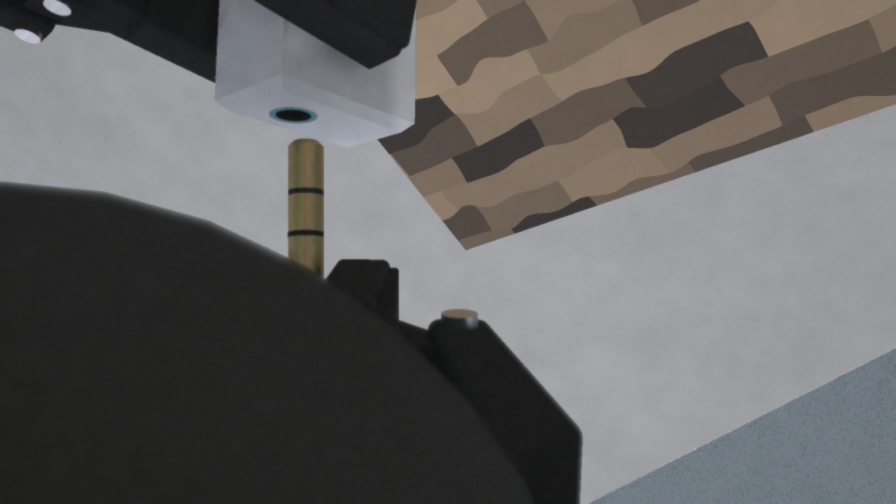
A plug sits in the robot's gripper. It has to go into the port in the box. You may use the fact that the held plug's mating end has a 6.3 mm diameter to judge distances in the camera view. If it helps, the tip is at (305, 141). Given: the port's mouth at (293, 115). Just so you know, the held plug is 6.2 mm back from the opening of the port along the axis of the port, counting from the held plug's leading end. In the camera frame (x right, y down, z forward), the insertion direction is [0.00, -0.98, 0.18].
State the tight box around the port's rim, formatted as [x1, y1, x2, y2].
[275, 109, 311, 121]

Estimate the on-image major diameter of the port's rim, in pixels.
36 px

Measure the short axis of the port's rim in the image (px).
12 px

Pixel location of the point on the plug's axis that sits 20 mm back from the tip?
(306, 251)

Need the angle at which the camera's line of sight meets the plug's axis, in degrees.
76°

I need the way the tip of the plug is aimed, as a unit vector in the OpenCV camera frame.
[-0.02, -0.99, 0.12]

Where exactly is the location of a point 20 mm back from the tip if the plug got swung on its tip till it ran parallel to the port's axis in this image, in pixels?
(302, 250)

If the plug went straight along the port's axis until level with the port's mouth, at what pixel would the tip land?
(306, 108)

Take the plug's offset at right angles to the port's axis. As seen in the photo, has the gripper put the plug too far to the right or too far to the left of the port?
It has put it too far to the right.

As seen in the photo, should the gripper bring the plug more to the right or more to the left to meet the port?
It should bring it more to the left.

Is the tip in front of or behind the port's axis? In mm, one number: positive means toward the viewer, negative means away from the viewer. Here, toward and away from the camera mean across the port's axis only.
+4

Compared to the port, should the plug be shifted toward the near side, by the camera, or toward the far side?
Toward the far side, 4 mm.

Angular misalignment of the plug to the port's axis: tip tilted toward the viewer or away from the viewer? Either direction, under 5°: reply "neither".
neither

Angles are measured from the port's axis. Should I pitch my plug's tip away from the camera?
Yes.

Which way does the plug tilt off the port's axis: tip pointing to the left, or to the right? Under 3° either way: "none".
none

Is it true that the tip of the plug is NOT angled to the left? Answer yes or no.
no
